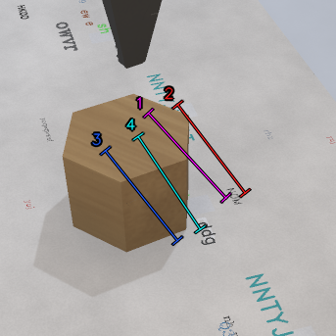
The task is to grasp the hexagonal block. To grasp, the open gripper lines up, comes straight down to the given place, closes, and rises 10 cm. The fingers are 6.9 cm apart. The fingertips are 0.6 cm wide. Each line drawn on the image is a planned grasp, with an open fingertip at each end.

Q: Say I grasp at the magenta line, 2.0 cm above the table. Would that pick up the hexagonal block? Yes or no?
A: No
